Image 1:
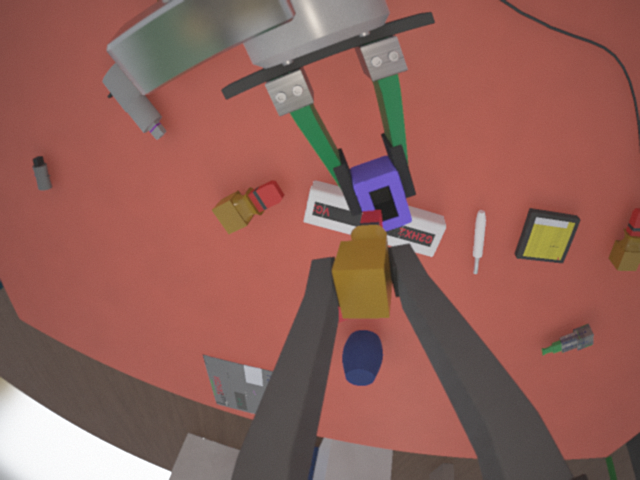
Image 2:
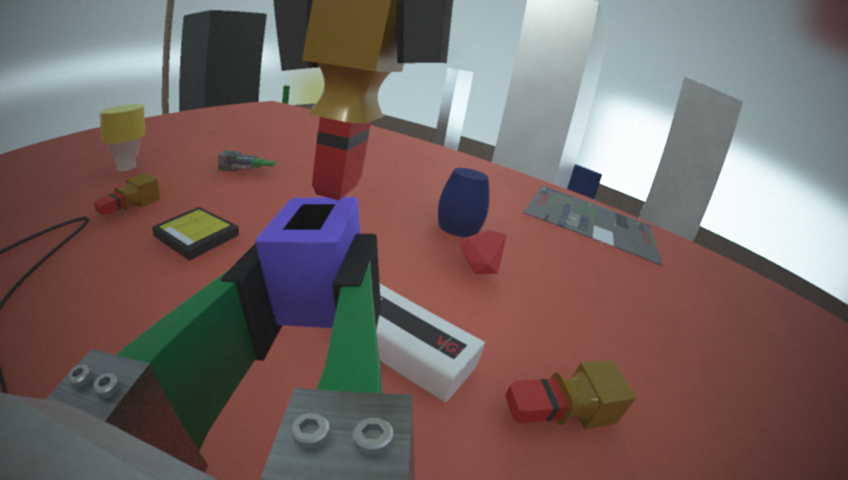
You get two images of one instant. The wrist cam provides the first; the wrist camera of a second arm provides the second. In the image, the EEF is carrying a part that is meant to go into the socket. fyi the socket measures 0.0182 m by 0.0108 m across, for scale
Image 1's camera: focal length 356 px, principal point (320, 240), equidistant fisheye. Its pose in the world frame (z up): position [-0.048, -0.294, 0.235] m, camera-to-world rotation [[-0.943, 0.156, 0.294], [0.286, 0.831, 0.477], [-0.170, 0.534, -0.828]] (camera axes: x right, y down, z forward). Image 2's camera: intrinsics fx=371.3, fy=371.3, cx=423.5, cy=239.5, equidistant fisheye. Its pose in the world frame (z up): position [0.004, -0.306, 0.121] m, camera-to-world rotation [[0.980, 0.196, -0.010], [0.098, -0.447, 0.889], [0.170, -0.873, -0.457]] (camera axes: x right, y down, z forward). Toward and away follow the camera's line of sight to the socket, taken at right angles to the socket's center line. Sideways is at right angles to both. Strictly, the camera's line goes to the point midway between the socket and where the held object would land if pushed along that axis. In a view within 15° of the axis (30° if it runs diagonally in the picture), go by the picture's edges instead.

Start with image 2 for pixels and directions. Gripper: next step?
Swing the part's back end 12 deg left and 4 deg farther from the camera, pivoting on its tip. Turn it 10 deg counterclockwise, as seen from its back end. Shift the part 8.3 mm left and 1.9 mm closer to the camera. Then push it straight in.
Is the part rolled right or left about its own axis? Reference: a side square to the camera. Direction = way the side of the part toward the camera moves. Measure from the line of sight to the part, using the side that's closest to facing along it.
Left
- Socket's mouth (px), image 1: (384, 204)
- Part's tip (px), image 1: (374, 221)
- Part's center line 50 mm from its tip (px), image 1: (363, 288)
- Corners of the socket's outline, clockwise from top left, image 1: (368, 192), (389, 184), (399, 216), (379, 223)
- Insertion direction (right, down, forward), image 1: [0.01, -0.49, 0.87]
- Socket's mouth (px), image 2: (310, 216)
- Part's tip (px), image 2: (336, 190)
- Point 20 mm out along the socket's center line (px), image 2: (302, 146)
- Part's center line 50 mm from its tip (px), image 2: (367, 8)
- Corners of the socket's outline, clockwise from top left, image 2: (302, 204), (335, 203), (320, 230), (281, 230)
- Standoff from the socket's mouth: 6.0 mm
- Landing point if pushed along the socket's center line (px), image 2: (338, 209)
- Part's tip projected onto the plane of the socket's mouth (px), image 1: (373, 216)
